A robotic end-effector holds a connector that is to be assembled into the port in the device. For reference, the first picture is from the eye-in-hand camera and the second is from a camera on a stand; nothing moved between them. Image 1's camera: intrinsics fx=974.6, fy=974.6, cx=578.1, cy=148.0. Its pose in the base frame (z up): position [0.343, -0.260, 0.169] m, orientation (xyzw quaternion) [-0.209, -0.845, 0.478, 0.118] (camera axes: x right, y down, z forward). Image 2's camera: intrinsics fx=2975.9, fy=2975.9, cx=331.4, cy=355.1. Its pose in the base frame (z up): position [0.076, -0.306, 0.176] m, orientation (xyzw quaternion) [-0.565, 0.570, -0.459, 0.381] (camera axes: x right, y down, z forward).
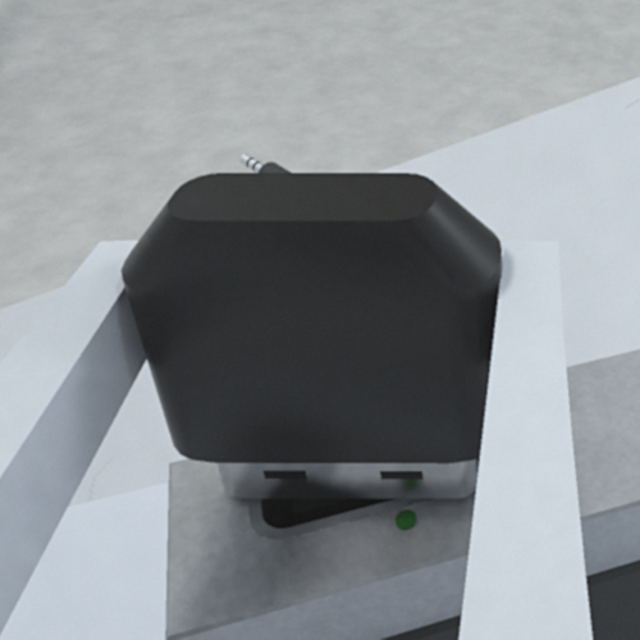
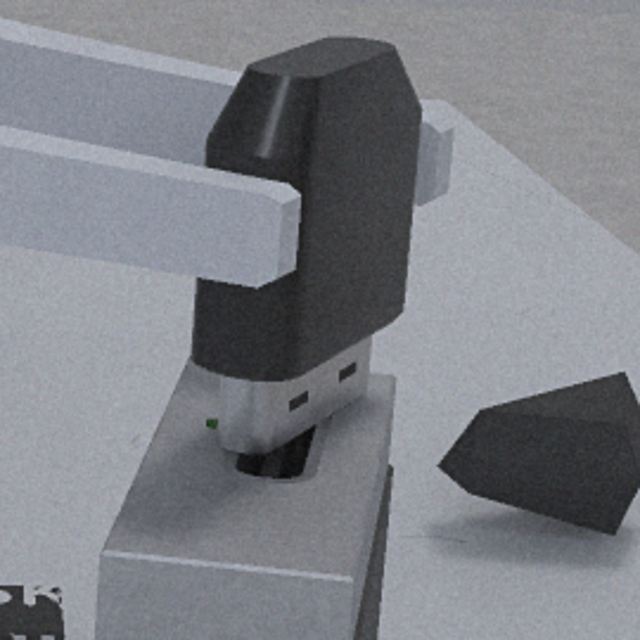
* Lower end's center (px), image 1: [353, 478]
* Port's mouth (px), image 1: [395, 474]
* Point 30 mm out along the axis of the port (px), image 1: [360, 226]
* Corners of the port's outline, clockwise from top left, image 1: [259, 485], [512, 421], [528, 463], [263, 535]
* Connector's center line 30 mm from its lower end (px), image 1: [310, 229]
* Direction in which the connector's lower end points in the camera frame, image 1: [0.00, 0.86, 0.52]
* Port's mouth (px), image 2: [281, 432]
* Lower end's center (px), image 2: [294, 418]
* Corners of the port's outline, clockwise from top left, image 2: [262, 387], [325, 393], [300, 481], [231, 474]
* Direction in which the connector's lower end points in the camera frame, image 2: [-0.08, 0.95, 0.29]
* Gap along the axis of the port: 0.2 mm
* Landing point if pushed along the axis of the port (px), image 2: [293, 419]
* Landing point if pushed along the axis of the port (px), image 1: [353, 479]

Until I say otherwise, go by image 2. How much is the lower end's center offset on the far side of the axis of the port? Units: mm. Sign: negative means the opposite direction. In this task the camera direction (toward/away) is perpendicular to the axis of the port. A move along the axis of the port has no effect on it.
3.9

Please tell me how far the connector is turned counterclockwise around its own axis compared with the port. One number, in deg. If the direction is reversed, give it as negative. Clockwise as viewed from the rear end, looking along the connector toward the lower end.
-19.0
